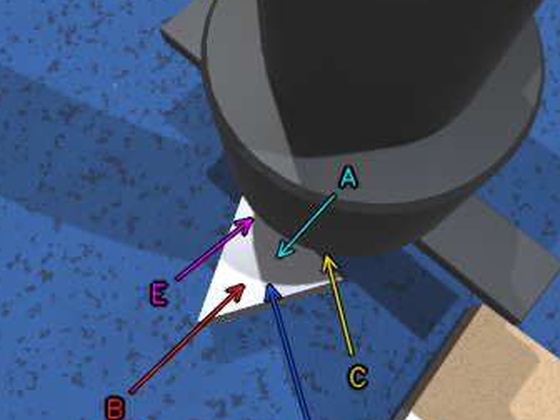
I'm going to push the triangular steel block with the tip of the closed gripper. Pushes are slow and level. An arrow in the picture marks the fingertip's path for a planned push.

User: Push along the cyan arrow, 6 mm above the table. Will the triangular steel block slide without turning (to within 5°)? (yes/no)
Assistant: yes
